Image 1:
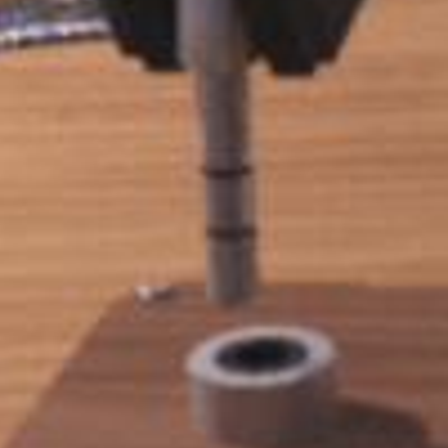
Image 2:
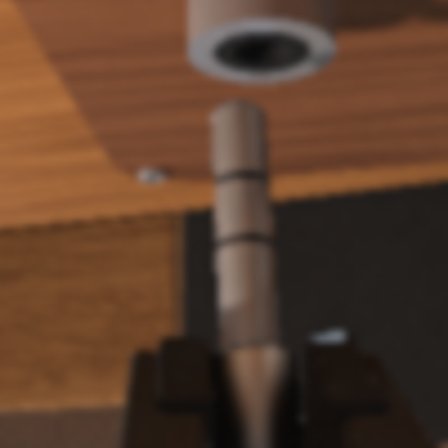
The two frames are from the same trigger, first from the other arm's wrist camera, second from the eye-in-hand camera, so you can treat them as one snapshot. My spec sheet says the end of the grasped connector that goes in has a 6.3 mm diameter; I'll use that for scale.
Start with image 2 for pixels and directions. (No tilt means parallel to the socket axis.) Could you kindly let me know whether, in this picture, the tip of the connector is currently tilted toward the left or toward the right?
The tip is tilted toward the left.
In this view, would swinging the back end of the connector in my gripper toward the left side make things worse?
No
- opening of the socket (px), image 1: (261, 355)
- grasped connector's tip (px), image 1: (233, 299)
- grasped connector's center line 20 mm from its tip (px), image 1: (225, 140)
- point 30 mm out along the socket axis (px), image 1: (241, 116)
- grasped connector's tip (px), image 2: (238, 108)
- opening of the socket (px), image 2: (262, 52)
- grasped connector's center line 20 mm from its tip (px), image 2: (246, 272)
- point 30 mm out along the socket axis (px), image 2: (267, 297)
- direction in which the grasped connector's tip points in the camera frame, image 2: [-0.02, -0.87, 0.49]
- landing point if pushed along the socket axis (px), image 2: (237, 53)
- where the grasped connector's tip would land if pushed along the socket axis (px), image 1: (238, 354)
